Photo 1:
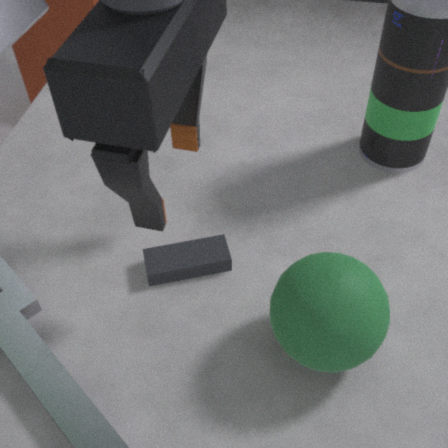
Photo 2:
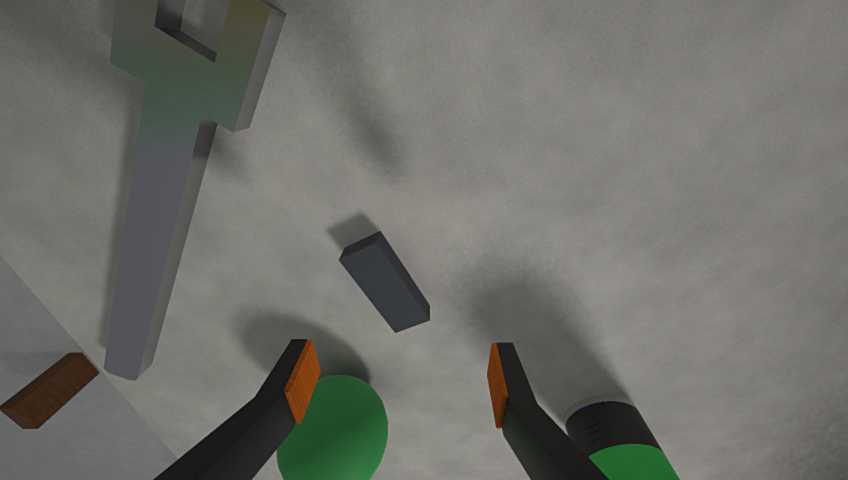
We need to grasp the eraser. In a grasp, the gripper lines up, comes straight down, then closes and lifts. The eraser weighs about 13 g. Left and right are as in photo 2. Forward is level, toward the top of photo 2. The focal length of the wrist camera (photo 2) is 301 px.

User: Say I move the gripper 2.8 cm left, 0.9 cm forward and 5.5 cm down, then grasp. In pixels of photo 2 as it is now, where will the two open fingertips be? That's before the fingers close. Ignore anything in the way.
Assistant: (297, 254) and (419, 255)

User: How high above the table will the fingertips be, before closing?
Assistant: 0.8 cm

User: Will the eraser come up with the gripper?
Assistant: Yes
